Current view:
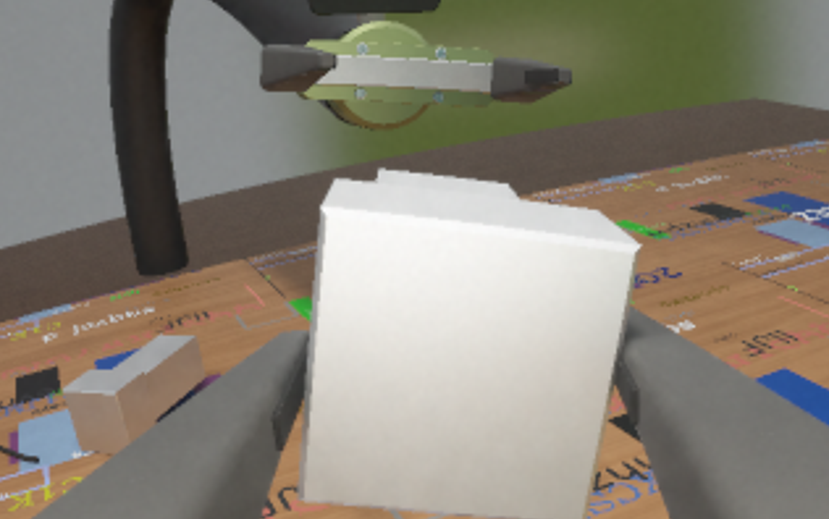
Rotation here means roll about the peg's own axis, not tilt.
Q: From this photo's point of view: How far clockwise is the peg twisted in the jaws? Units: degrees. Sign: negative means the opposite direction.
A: 12.2
